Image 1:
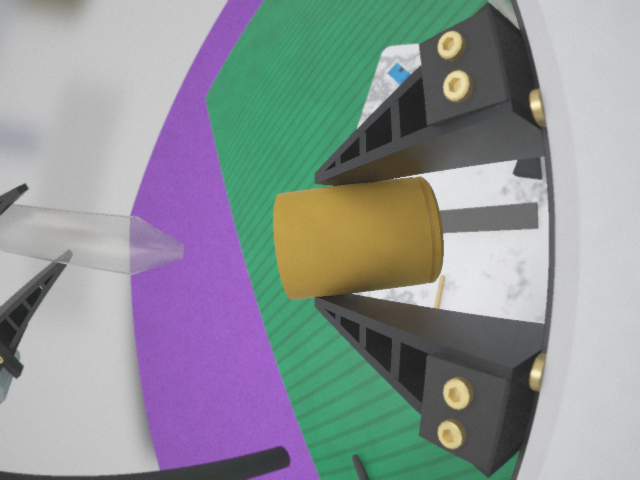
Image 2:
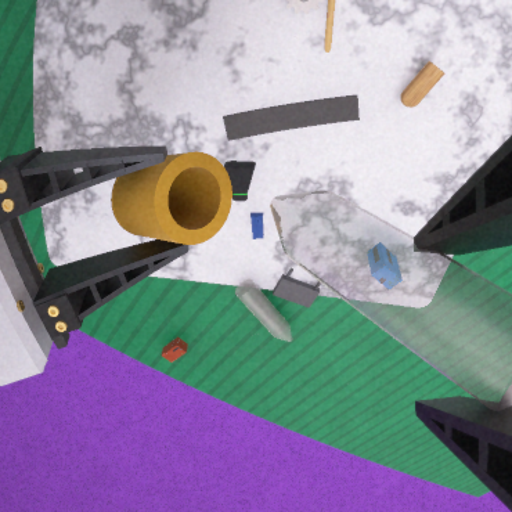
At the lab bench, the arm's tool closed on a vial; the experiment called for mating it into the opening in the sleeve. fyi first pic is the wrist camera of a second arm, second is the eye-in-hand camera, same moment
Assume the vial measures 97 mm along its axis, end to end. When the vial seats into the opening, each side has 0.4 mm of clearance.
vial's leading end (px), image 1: (181, 251)
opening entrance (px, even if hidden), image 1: (287, 246)
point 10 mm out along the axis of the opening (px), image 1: (258, 249)
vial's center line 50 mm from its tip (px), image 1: (77, 238)
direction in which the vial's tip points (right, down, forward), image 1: [0.99, 0.11, 0.12]
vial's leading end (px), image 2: (277, 203)
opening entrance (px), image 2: (195, 198)
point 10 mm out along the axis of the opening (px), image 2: (208, 198)
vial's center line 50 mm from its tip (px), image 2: (380, 270)
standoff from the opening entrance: 4.32 cm
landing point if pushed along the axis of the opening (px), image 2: (207, 199)
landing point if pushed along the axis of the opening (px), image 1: (288, 238)
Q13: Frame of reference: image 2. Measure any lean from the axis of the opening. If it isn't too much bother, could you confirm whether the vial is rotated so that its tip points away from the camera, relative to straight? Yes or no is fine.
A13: Yes
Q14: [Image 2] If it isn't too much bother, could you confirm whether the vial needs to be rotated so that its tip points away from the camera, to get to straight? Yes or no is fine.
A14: No
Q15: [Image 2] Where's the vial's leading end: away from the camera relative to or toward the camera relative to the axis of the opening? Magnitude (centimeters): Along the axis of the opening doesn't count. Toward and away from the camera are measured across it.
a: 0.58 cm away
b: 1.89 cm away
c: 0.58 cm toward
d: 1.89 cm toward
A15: a
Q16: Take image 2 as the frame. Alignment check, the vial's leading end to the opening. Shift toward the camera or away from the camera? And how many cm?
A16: toward, 0.58 cm
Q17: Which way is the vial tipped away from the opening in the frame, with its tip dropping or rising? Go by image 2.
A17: rising
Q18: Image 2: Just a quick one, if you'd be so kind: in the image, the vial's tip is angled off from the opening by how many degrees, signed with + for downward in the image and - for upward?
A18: -17°
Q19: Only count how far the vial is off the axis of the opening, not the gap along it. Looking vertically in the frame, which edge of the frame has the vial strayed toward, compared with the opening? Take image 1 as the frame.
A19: The top edge
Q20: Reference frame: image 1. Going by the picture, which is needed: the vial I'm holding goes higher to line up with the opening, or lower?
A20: lower
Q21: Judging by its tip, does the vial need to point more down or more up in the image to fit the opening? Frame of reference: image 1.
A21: up
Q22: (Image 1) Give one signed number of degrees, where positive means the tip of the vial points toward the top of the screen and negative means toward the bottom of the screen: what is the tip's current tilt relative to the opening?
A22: -13
